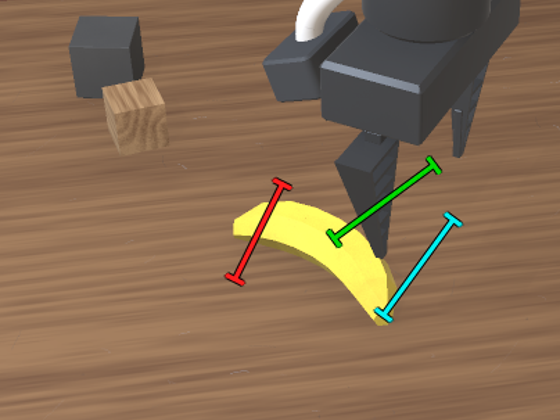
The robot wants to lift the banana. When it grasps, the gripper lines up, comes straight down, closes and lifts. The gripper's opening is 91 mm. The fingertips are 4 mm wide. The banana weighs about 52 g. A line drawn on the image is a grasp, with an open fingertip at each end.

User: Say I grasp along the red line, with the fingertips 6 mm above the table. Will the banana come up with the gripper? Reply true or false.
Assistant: true
